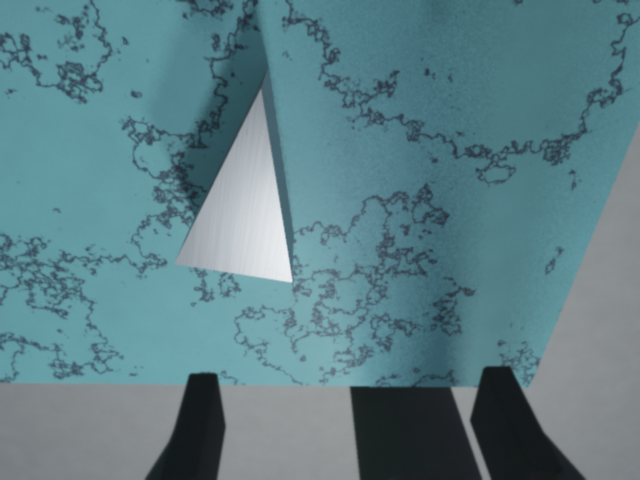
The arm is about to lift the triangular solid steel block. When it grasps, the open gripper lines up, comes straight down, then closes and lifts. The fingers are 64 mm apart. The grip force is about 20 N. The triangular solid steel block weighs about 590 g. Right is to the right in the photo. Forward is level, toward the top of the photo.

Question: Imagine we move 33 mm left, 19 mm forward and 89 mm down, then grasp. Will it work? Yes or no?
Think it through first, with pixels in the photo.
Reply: Open fingertips: [166, 185] and [328, 183]
Their height above the table: 31 mm
Way in: clear.
The fingers overlap it by 9 mm from their tips.
Width at the pads: 32 mm
Once gripped, the pads press on it about 20° from head-on.
Weight: about 590 g
Center of mass: [247, 197], 11 mm horizontally from the middle of where it's gripped
The pads can hold that.
Answer: Yes

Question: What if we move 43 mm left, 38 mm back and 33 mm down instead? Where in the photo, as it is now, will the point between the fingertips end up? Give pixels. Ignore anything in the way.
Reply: [216, 398]

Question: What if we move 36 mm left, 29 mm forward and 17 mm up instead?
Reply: [172, 371]
